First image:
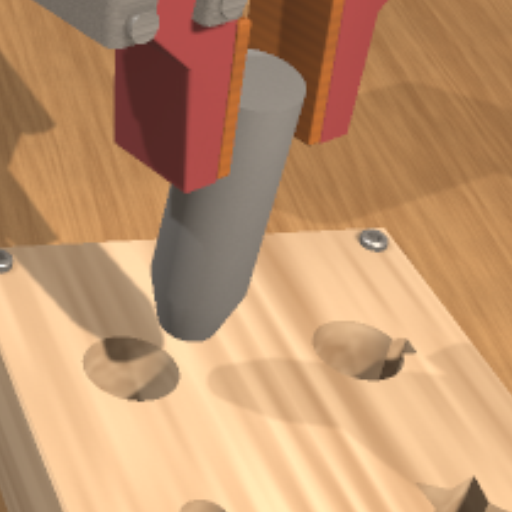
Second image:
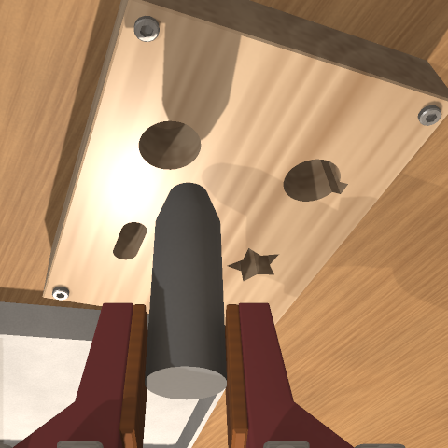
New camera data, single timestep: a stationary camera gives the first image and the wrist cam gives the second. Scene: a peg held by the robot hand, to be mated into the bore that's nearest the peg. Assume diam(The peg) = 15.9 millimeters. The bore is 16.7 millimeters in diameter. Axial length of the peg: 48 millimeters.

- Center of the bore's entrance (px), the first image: (131, 368)
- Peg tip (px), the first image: (187, 320)
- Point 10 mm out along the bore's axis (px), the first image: (141, 321)
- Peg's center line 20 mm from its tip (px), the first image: (212, 227)
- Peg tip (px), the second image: (188, 195)
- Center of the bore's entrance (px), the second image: (169, 146)
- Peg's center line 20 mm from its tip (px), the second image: (187, 260)
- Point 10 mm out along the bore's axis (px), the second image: (170, 171)
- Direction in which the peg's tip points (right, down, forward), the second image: [0.00, -0.73, 0.69]
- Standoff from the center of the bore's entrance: 13.1 mm
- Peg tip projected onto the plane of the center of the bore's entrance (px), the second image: (186, 162)
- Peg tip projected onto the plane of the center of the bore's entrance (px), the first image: (172, 381)

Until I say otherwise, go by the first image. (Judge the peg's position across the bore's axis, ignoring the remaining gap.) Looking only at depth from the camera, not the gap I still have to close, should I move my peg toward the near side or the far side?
Toward the far side.

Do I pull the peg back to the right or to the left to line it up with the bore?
left

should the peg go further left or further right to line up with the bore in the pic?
further left

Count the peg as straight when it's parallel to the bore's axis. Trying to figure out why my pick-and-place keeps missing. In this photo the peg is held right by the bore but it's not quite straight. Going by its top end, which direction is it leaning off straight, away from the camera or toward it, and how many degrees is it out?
Toward the camera, 5°

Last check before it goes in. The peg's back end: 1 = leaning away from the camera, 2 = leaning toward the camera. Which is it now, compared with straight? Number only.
2

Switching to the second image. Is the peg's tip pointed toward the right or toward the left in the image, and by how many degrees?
Toward the right, 3°

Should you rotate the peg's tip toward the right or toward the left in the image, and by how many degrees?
Toward the left, 3°
